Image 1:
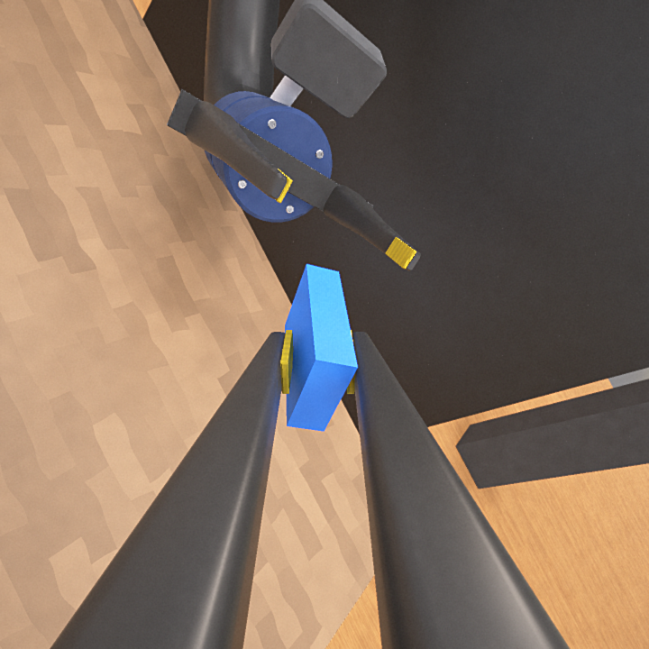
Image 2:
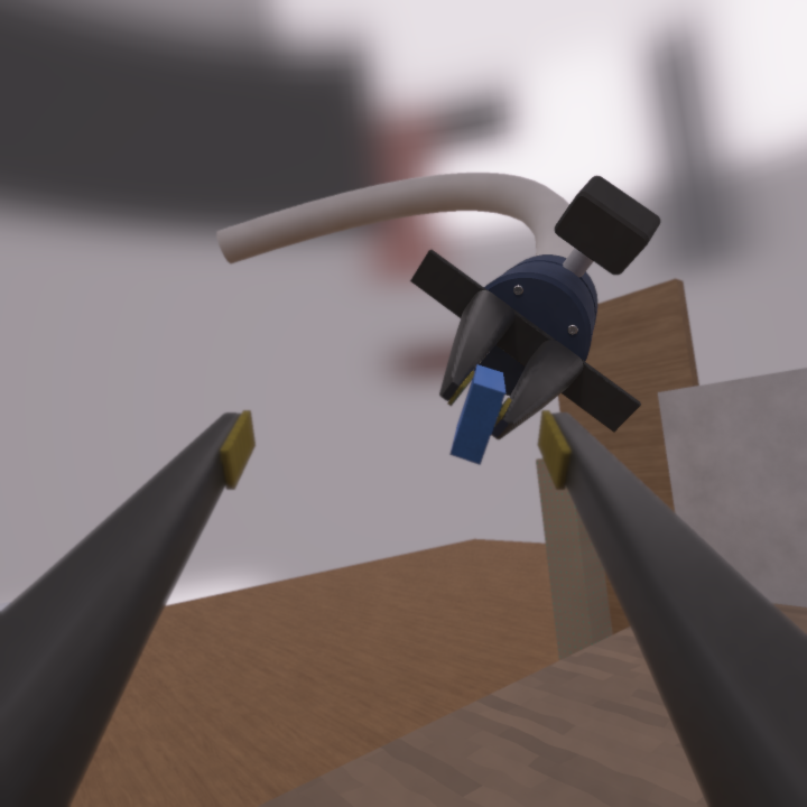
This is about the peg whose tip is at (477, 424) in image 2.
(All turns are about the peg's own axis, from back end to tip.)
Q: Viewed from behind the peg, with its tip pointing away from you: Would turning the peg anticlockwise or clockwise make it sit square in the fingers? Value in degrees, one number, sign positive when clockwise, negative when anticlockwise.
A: -18.6
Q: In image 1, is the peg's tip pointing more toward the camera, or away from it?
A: away
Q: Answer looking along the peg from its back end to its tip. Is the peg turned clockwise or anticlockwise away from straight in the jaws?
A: clockwise
